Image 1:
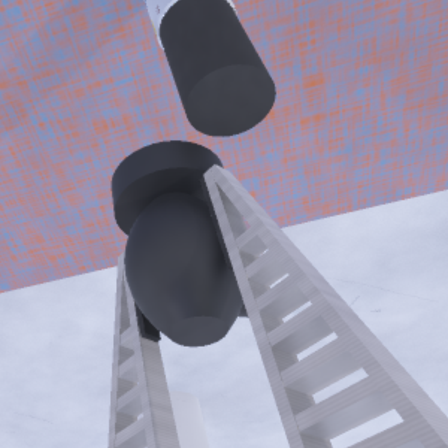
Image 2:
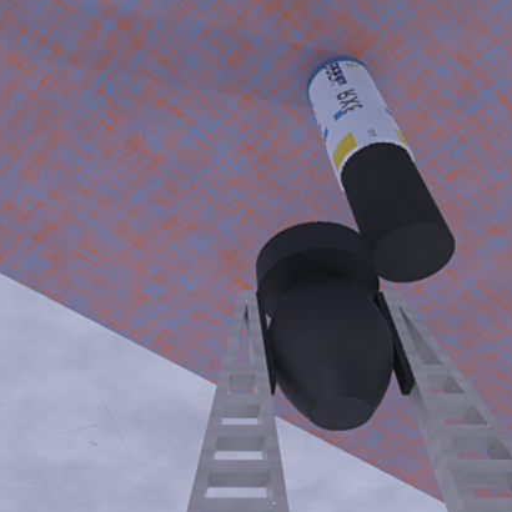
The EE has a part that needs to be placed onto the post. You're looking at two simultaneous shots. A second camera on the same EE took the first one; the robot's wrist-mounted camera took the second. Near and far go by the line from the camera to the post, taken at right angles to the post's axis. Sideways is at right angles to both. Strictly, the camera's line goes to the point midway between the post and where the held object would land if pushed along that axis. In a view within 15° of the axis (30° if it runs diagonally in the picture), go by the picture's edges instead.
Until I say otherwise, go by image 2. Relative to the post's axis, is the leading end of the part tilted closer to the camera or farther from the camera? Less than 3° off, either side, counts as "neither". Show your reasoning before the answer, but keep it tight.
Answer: Leading end at (312,264)
30 mm back along its center line: (332,367)
If it were straight, that would be at (339,367)
The difference has a component of 1.9 px closer to the camera
At about 3.06 px/mm, that's 1.9 / 3.06 = 0.6 mm
Its back end leans asin(0.6 / 30) = 1° that way, so its leading end points farther from the camera
=> neither
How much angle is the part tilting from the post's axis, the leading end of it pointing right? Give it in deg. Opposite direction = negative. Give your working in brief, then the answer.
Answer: Leading end at (312,264)
30 mm back along its center line: (332,367)
If it were straight, that would be at (339,367)
The difference has a component of 6.6 px left
At about 5.07 px/mm, that's 6.6 / 5.07 = 1.3 mm
Its back end leans asin(1.3 / 30) = 2° that way, so its leading end points right
=> 2
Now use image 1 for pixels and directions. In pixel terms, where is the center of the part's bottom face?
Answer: (166,181)
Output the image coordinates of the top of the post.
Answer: (230,102)
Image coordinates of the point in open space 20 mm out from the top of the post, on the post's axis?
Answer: (256,161)
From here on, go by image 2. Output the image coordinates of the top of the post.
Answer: (412,254)
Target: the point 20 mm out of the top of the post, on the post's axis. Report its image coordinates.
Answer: (440,316)
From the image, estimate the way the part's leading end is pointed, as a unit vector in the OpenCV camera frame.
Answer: [0.05, -0.67, 0.74]
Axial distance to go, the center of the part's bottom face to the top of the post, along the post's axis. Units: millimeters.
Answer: 2.5 mm
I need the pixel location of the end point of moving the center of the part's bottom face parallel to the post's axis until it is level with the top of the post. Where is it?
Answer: (310,257)
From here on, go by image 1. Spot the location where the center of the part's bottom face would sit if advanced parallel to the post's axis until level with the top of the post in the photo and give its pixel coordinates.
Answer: (165,174)
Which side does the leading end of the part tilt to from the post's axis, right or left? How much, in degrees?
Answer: Right, 2°
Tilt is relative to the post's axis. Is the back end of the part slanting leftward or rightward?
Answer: It slants leftward.
